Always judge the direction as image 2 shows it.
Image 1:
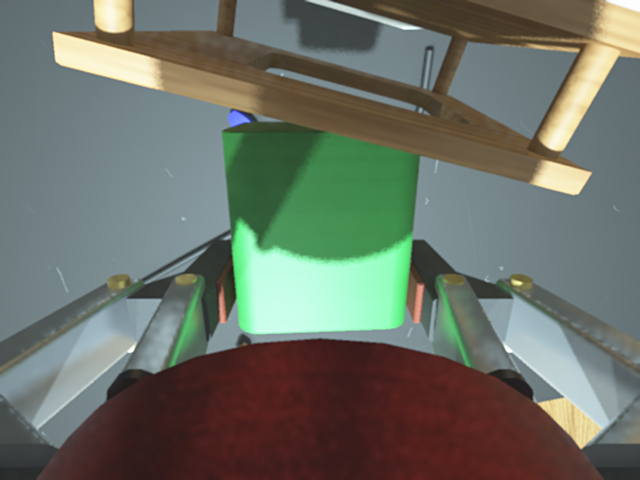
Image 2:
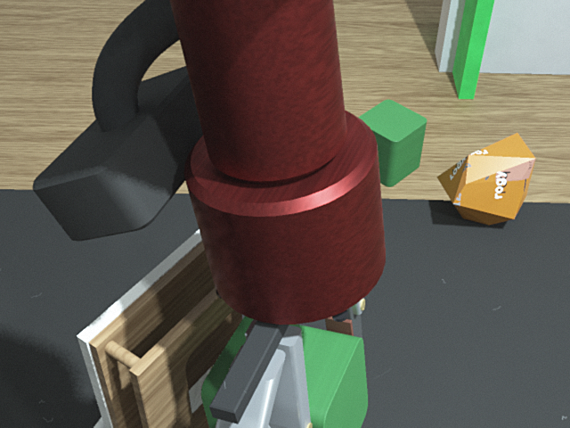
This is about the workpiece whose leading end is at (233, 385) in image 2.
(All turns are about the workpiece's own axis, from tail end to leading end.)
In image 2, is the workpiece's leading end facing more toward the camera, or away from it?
away
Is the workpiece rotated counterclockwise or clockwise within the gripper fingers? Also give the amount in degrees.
clockwise, 4 degrees
